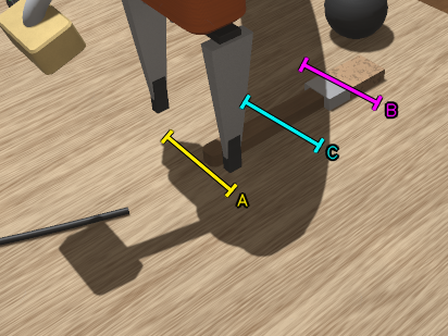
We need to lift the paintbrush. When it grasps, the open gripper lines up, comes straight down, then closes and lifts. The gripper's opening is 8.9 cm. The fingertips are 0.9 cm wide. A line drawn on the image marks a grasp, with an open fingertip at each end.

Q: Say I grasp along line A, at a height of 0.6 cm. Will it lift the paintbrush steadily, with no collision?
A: No.
